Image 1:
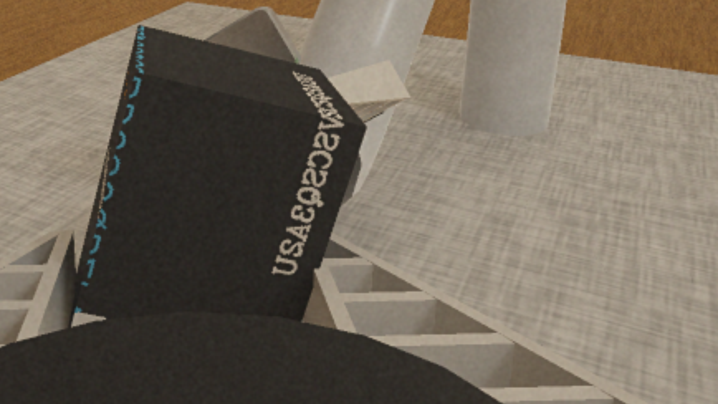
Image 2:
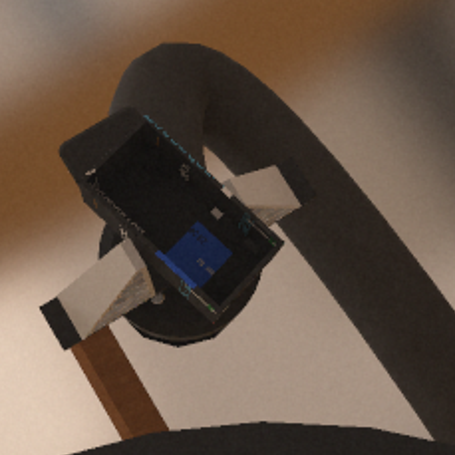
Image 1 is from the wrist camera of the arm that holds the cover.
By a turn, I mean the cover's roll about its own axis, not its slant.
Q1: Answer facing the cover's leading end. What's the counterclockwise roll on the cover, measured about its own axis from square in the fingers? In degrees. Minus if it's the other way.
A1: +15.5
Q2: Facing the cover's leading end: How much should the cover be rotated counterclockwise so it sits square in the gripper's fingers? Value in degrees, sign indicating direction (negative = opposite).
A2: -15.5
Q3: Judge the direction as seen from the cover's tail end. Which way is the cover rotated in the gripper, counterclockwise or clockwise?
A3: Clockwise
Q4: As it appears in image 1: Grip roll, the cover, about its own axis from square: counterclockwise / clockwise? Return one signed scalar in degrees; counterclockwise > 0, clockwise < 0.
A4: -15.5
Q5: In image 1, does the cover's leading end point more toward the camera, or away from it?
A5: Away
